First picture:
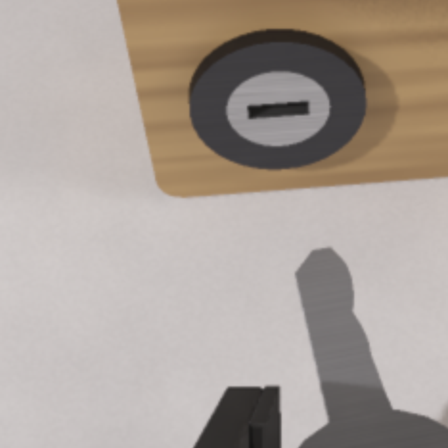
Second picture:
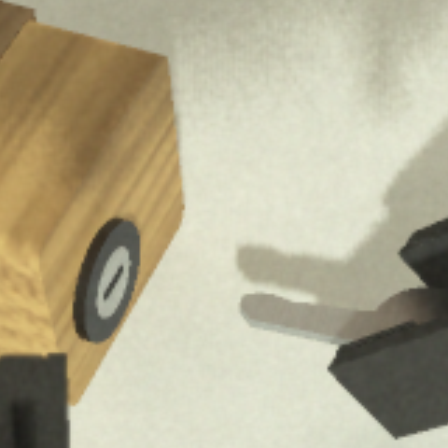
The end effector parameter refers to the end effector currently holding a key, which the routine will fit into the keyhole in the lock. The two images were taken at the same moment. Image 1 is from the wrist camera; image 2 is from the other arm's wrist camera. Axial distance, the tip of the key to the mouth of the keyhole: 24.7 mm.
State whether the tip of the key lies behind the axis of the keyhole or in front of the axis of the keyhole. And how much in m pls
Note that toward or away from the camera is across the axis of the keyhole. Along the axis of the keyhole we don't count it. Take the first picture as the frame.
0.000 m
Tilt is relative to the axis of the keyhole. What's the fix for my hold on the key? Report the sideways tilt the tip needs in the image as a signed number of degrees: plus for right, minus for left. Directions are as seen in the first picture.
7°
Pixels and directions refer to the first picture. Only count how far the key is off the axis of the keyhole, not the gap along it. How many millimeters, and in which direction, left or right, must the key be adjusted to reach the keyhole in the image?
4 mm, left
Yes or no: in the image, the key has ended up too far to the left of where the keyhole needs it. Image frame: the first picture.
No
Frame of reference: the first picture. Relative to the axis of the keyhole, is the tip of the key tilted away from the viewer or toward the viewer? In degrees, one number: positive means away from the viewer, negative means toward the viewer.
-1
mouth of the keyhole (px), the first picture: [278, 109]
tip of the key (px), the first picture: [321, 253]
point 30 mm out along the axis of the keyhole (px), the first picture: [294, 289]
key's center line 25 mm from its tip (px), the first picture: [363, 421]
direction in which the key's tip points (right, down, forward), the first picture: [-0.21, -0.87, 0.44]
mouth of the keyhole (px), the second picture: [113, 282]
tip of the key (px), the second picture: [241, 303]
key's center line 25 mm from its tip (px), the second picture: [370, 330]
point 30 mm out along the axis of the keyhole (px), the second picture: [259, 326]
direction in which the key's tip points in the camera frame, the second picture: [-0.97, -0.21, 0.15]
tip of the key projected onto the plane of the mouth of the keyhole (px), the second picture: [122, 268]
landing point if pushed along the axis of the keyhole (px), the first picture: [307, 108]
